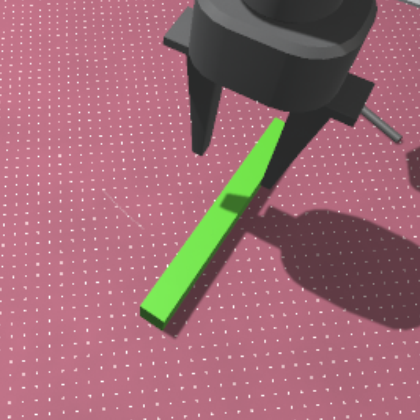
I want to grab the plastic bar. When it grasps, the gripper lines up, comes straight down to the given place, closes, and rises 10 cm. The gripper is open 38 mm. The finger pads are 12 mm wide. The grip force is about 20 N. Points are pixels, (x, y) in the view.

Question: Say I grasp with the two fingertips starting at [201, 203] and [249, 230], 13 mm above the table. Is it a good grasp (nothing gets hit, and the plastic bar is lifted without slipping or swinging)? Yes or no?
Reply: Yes
